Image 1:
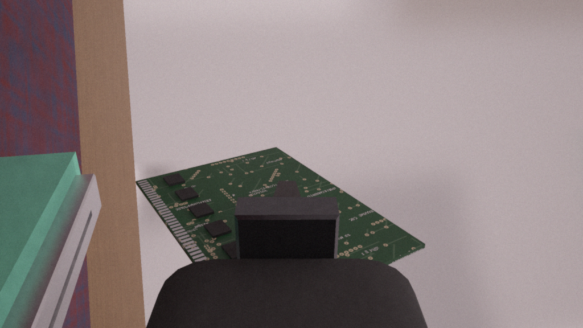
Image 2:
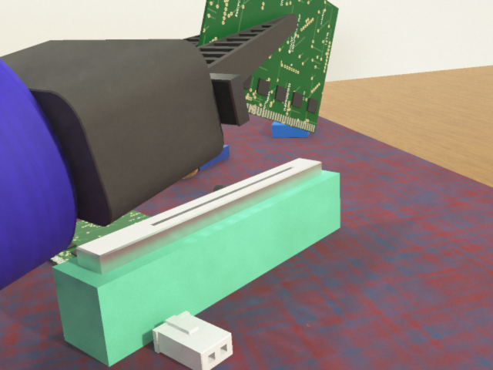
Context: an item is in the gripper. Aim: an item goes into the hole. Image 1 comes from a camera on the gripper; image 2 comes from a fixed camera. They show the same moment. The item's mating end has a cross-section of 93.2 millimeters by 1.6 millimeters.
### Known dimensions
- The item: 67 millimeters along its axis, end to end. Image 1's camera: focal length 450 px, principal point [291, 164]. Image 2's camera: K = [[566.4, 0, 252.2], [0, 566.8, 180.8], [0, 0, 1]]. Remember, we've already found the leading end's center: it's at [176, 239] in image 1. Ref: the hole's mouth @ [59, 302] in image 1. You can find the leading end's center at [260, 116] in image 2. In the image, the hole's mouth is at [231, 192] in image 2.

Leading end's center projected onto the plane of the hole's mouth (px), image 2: [263, 178]
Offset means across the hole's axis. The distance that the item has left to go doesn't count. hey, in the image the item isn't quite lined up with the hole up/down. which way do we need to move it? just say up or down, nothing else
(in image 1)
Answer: down
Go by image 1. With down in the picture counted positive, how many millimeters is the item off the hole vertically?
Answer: -14.2 mm
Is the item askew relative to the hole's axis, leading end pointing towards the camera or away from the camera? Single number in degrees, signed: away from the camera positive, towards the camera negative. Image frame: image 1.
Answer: -17
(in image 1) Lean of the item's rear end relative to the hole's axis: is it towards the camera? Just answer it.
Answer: No
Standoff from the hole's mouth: 30.5 mm
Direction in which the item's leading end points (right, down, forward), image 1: [-0.84, 0.23, -0.50]
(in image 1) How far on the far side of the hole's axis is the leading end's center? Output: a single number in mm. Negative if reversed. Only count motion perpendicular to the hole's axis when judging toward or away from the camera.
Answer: +18.3
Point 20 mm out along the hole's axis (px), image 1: [136, 291]
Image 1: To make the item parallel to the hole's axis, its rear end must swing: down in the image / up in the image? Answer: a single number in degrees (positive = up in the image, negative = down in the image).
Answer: -12
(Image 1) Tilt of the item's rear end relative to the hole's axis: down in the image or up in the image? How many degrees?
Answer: 12° up
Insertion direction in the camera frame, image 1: [-0.98, 0.08, -0.19]
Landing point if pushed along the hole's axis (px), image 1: [77, 250]
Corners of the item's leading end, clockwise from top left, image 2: [192, 96], [195, 96], [312, 132], [309, 132]
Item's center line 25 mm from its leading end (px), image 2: [270, 64]
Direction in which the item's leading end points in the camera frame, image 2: [-0.19, 0.98, 0.02]
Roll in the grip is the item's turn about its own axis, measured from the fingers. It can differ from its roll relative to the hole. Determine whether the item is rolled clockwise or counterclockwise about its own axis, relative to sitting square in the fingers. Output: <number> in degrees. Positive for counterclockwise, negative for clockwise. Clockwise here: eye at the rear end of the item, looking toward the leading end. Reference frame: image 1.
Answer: 0
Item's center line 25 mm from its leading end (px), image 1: [243, 217]
